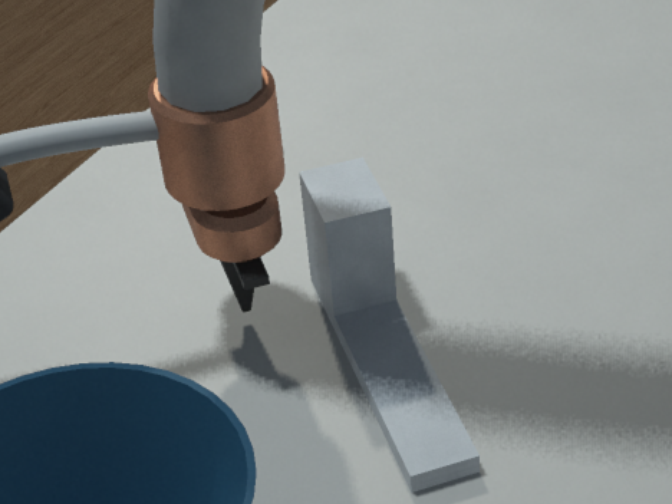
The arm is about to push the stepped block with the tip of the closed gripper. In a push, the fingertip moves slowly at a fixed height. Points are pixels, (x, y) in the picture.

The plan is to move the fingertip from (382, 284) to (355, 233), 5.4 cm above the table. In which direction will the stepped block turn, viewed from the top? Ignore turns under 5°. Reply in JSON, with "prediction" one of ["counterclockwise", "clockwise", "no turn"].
{"prediction": "no turn"}
